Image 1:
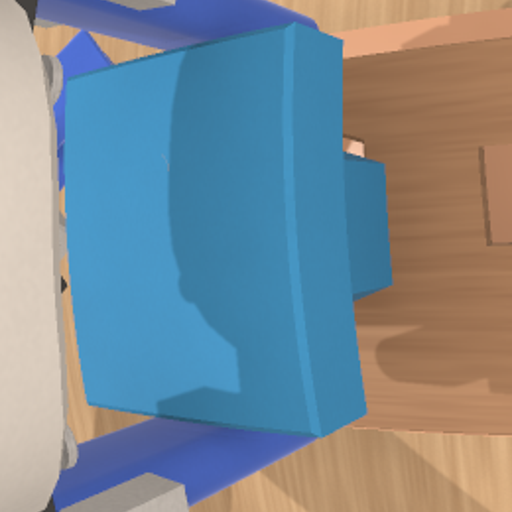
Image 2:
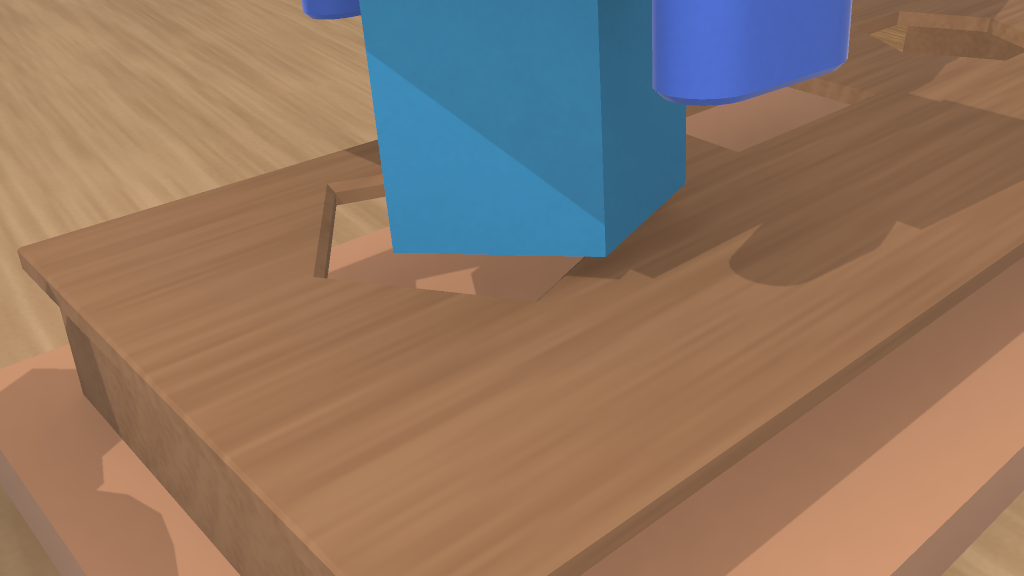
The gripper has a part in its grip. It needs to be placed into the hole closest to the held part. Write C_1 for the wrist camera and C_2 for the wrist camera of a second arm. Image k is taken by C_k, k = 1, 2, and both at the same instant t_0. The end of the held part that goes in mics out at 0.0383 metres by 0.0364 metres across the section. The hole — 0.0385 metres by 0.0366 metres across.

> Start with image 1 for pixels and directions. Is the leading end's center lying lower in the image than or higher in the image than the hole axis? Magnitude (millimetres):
Lower, 5.1 mm
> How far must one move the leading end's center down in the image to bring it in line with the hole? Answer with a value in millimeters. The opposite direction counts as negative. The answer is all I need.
-5.1
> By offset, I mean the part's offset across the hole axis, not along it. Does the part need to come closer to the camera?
No.
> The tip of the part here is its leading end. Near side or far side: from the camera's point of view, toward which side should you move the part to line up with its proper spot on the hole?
Far side
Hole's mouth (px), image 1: (302, 206)
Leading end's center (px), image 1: (323, 227)
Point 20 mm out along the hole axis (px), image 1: (244, 218)
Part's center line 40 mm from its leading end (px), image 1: (189, 236)
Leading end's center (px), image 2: (525, 200)
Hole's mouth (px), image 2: (463, 219)
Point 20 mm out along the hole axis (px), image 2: (458, 60)
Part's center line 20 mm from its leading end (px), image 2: (514, 36)
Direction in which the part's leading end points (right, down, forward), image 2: [0.07, 0.90, 0.44]
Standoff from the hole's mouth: 2.1 mm
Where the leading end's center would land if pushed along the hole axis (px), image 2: (525, 215)
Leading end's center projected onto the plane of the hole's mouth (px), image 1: (328, 226)
